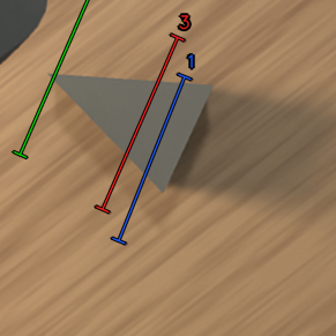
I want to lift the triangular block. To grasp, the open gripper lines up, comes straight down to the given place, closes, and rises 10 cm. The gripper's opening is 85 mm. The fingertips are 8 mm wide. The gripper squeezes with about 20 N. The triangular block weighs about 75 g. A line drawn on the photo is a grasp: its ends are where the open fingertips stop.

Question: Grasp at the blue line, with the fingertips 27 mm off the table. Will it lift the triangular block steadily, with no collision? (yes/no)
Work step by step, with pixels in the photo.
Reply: Open fingertips: [118, 240] and [184, 76]
Way in: clear.
The fingers overlap it by 15 mm from their tips.
Width at the pads: 51 mm
Once gripped, the pads press on it about 20° from head-on.
Weight: about 75 g
Center of mass: [140, 117], 12 mm horizontally from the middle of where it's gripped
The pads can hold that.
Answer: yes
